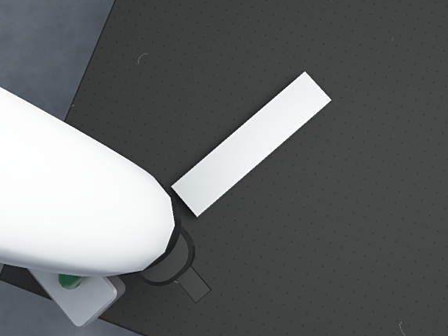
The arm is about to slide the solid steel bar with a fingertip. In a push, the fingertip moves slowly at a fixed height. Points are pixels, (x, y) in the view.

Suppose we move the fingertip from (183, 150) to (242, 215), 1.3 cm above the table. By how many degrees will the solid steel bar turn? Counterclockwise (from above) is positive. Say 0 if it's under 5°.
39
